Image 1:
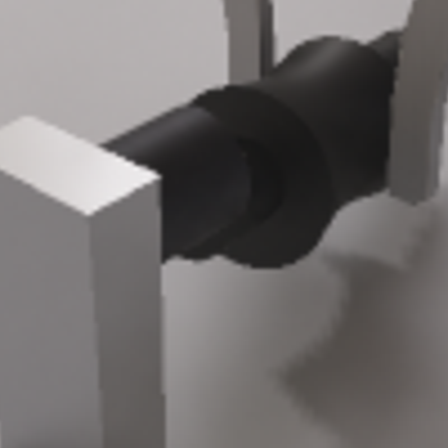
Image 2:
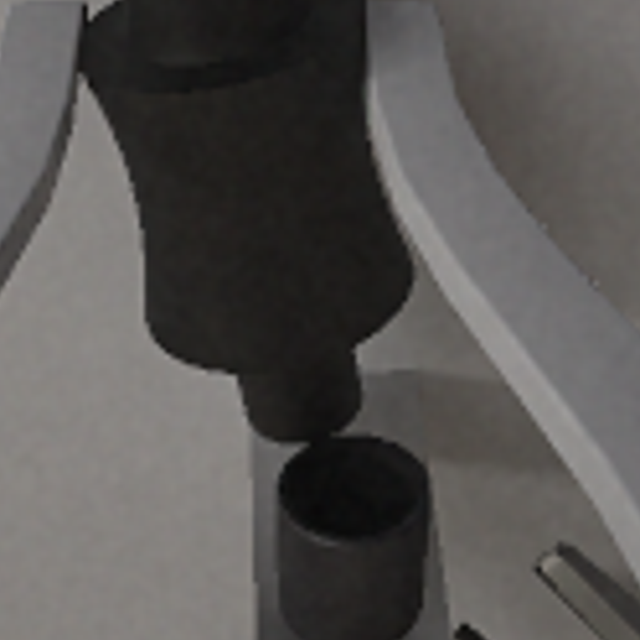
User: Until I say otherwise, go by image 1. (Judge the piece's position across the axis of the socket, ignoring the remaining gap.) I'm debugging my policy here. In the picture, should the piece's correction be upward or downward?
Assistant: Upward

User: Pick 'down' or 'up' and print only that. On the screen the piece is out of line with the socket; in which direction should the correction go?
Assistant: up

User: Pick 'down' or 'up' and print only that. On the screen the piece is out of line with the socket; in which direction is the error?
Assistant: down

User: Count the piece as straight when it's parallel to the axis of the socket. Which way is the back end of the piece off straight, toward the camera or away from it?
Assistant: Away from the camera, by 11.3°.

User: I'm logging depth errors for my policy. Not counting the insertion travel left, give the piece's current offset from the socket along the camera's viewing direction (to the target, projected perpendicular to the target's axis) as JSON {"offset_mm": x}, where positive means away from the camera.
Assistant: {"offset_mm": 10.7}
